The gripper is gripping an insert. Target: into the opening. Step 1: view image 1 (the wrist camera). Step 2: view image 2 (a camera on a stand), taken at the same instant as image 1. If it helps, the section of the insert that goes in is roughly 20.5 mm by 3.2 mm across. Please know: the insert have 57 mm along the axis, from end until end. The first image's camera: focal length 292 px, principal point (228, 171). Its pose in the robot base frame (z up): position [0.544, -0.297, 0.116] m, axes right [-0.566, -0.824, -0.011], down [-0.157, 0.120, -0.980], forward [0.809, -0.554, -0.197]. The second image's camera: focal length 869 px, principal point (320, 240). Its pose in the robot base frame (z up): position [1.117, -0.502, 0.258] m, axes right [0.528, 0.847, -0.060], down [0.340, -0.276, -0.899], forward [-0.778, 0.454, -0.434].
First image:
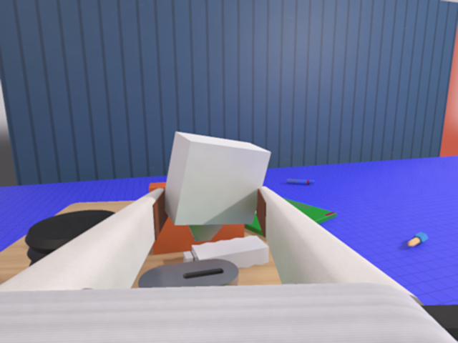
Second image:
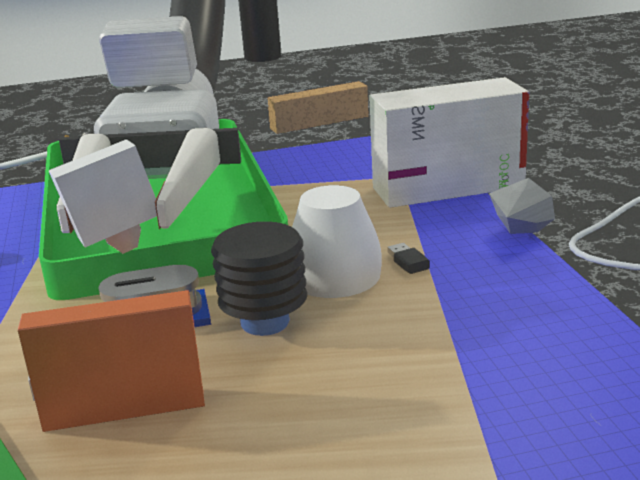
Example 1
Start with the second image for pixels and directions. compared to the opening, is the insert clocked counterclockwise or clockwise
counterclockwise
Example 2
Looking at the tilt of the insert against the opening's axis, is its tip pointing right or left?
right
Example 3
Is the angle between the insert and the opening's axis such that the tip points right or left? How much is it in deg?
right, 11.9°
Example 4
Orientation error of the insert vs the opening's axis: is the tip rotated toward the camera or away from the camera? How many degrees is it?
toward, 5.9°
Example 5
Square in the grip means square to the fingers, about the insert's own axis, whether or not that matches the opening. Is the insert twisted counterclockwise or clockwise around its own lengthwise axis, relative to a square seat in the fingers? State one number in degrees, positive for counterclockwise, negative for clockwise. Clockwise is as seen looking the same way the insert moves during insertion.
26.7
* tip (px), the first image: (202, 240)
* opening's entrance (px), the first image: (203, 273)
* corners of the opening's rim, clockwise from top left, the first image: (184, 274), (220, 268), (222, 272), (185, 278)
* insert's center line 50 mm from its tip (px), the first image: (221, 154)
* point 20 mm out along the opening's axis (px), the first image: (202, 240)
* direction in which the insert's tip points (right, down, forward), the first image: [-0.22, 0.95, 0.22]
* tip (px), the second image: (130, 250)
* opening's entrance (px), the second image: (135, 281)
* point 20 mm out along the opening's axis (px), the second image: (129, 250)
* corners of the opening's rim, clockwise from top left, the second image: (116, 282), (153, 277), (154, 280), (116, 286)
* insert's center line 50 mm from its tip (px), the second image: (96, 169)
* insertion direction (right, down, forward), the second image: [0.06, 0.90, 0.43]
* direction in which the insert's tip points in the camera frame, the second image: [0.28, 0.88, 0.38]
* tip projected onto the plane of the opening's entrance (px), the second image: (135, 281)
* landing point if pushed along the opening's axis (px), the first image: (203, 273)
